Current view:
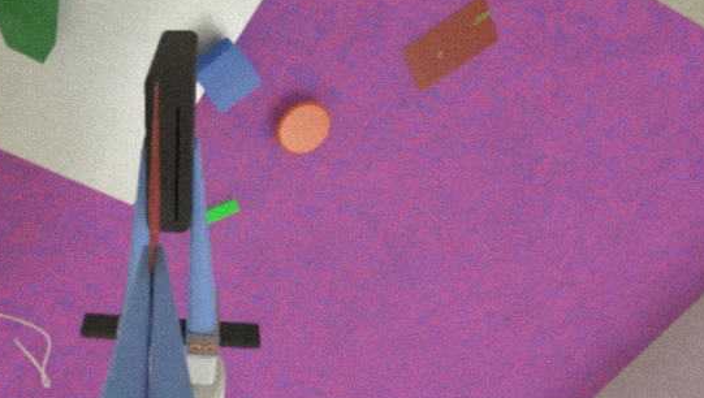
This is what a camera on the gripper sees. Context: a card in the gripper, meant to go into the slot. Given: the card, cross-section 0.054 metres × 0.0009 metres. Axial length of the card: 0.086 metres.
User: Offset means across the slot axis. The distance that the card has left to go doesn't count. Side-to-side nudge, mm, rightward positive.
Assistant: 9.6 mm

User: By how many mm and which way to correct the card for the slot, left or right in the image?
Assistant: 9.6 mm right

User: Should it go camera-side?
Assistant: No.

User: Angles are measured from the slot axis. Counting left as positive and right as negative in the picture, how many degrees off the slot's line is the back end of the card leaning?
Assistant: -4°

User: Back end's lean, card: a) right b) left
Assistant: a

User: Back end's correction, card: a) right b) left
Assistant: b
